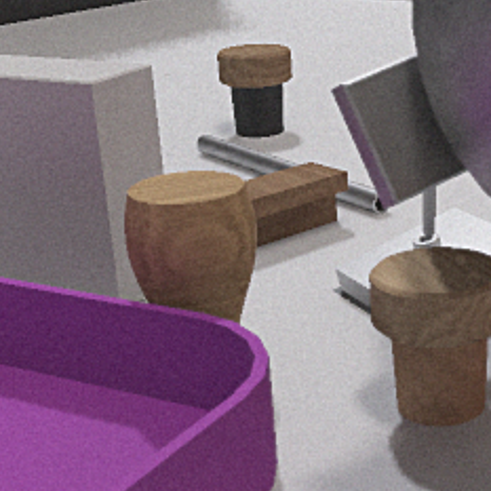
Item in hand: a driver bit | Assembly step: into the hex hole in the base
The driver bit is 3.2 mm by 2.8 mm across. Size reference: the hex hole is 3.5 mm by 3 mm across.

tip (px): (429, 233)
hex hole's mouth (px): (425, 238)
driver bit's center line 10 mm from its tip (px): (429, 204)
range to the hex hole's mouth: 28.8 cm
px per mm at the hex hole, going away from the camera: 1.7
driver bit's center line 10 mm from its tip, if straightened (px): (420, 198)
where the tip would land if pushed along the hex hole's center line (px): (430, 240)
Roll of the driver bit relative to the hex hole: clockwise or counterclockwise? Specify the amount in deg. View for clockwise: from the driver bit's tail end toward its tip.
Unclear from this view: somewhere between 66° clockwise and 12° counterclockwise. A closer look or another angle would help.
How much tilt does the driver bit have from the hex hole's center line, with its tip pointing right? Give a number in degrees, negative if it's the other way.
-10
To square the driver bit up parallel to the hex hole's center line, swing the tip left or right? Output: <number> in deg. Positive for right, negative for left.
10
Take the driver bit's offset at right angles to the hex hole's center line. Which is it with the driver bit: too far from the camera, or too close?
Too close to the camera, 1.8 mm.
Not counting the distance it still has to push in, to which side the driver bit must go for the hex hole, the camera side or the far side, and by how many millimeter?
To the far side, 1.8 mm.
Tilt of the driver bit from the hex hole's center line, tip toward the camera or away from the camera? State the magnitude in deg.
away, 19°
